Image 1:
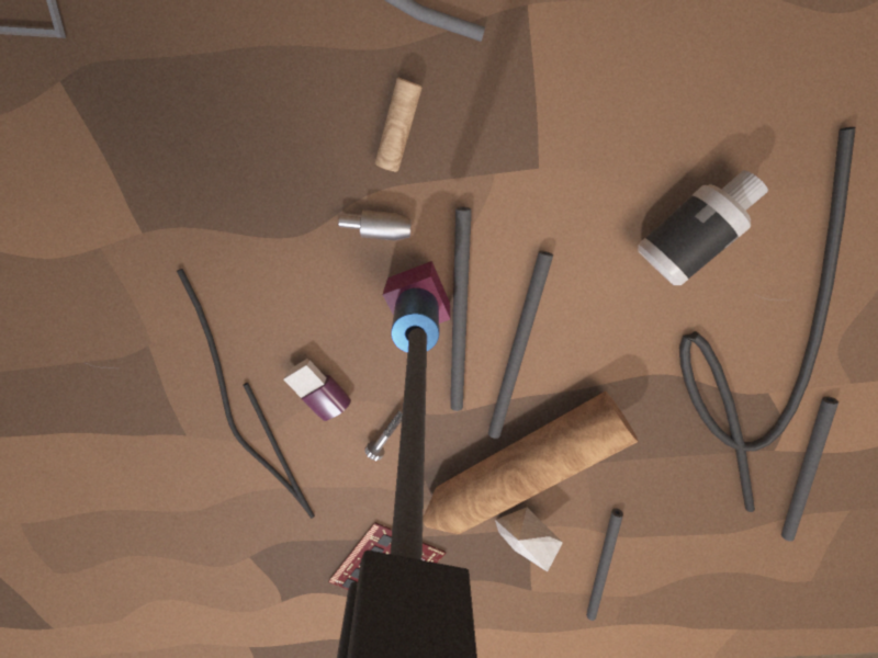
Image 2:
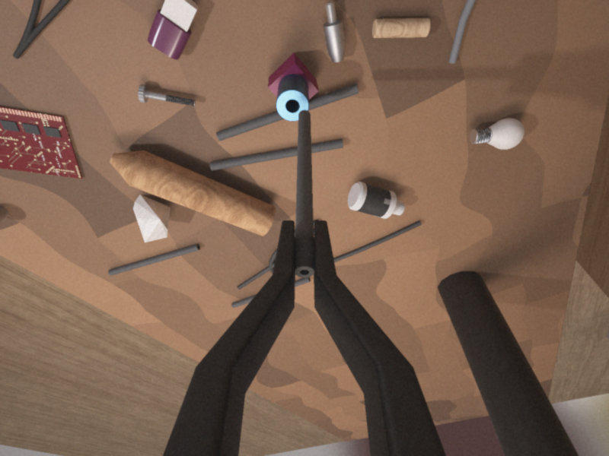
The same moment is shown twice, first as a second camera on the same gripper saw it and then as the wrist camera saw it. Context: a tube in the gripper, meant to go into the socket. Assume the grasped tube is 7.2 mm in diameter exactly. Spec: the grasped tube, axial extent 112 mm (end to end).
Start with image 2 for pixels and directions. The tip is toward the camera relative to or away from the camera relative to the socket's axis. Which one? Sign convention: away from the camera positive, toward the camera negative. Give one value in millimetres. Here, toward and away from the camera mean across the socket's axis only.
-1
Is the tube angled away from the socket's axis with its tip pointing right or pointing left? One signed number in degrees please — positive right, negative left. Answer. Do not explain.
0.0
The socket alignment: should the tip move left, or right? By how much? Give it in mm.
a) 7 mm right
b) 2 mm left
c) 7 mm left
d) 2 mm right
c
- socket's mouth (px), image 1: [415, 334]
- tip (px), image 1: [418, 336]
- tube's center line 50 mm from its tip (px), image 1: [413, 426]
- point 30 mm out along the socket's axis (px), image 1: [412, 378]
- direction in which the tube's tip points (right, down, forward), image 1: [-0.01, -0.53, 0.85]
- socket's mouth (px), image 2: [292, 106]
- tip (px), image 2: [304, 115]
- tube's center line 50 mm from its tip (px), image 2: [304, 166]
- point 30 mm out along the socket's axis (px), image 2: [291, 131]
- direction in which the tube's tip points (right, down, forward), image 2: [0.00, -0.73, 0.68]
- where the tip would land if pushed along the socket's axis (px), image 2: [304, 105]
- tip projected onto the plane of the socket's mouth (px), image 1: [419, 319]
